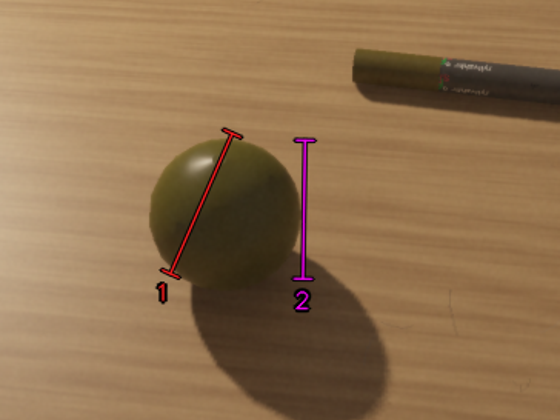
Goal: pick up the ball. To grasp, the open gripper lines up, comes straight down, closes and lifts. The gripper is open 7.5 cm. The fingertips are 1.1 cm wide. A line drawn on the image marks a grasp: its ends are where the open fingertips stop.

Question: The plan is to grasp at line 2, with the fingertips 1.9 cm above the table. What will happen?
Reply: A finger catches its edge, and pushes it aside.
